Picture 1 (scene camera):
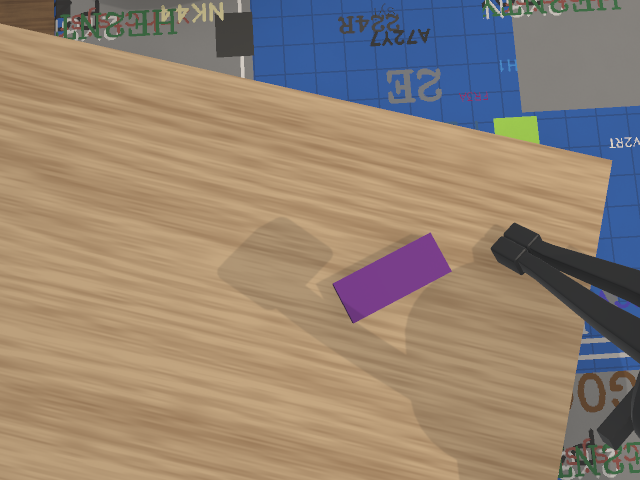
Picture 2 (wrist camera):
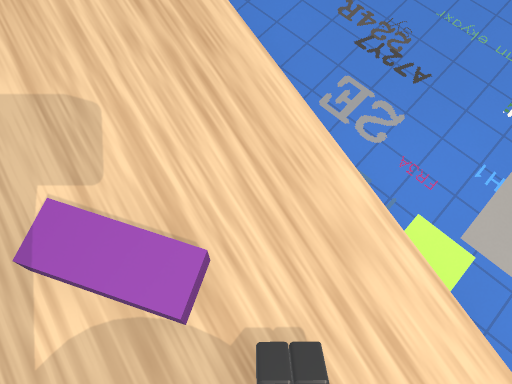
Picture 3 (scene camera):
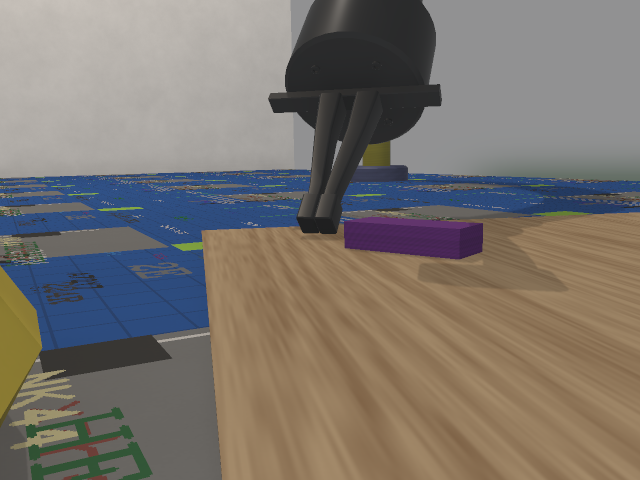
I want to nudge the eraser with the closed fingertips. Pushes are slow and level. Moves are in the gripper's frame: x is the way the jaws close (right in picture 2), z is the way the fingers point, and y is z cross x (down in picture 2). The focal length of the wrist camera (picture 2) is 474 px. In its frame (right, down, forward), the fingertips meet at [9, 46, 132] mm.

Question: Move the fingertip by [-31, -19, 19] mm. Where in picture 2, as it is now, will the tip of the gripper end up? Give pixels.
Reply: [182, 267]

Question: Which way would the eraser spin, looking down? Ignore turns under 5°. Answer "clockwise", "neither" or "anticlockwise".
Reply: anticlockwise
